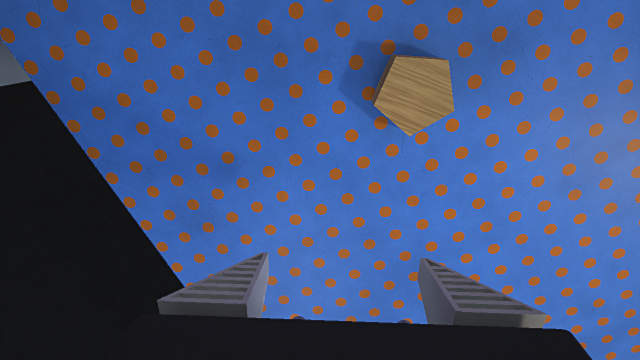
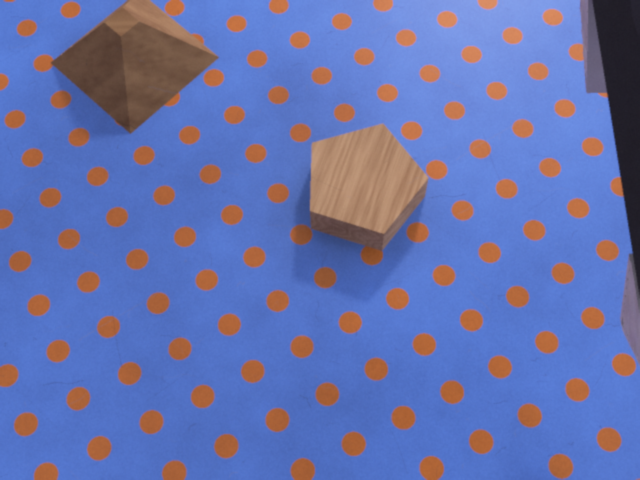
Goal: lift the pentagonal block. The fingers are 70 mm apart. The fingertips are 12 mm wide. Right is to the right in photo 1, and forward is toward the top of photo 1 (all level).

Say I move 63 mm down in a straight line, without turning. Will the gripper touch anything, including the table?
No.
